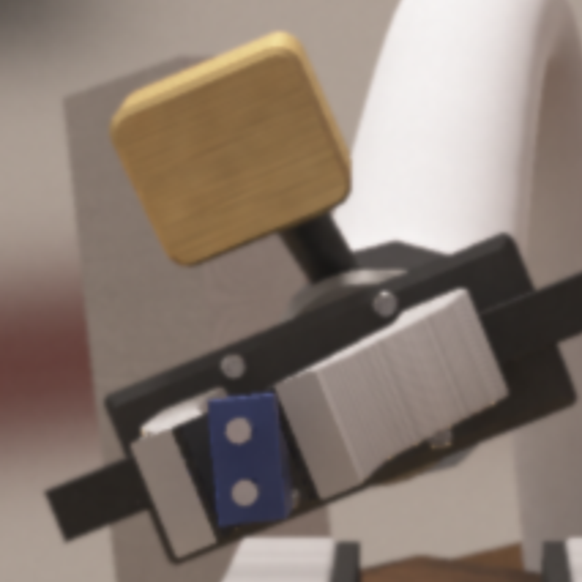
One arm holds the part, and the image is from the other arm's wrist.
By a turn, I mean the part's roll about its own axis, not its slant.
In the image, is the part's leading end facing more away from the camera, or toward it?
toward
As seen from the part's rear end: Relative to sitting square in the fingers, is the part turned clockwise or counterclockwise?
counterclockwise
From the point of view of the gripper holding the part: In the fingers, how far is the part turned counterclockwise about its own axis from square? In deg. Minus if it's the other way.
16
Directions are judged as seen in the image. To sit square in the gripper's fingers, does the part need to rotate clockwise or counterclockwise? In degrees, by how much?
counterclockwise, 16°
